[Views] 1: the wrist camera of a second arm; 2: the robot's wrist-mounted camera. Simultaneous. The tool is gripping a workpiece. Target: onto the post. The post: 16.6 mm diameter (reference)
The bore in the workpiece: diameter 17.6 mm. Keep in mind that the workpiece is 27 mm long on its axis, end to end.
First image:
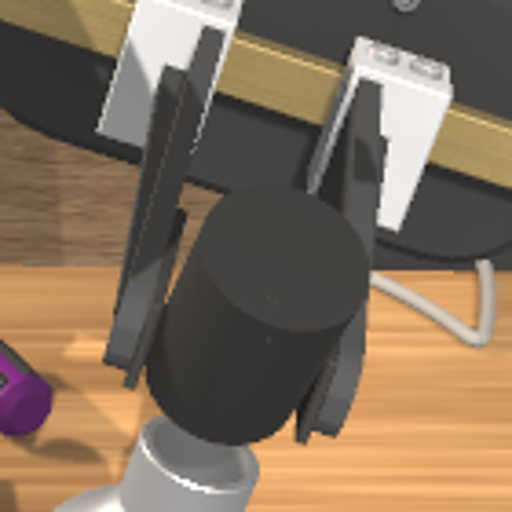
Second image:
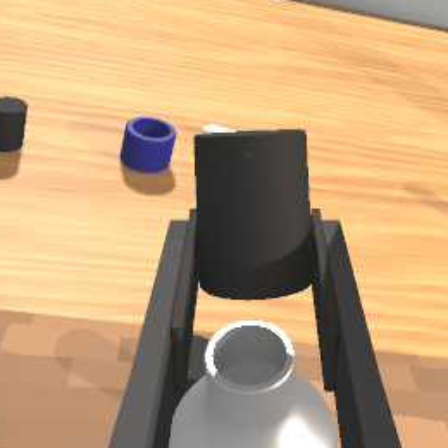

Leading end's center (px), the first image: (221,375)
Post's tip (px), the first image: (201,450)
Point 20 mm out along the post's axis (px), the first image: (251,324)
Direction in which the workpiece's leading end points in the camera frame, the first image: [-0.28, 0.60, 0.75]
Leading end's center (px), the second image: (256,282)
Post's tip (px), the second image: (249,353)
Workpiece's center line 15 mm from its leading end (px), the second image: (252,197)
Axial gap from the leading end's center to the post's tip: 13.4 mm
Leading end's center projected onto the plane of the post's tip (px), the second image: (258,339)
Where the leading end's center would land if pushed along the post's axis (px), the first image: (187,460)
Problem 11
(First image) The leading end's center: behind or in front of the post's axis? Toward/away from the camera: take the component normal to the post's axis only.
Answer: In front
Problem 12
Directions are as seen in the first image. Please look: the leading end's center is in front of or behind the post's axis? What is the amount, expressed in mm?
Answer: 3.3 mm in front
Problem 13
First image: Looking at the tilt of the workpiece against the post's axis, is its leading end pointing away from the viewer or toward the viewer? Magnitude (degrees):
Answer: 25° away
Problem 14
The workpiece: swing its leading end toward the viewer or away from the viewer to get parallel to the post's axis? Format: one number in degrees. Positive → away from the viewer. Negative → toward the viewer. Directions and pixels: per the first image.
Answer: -25
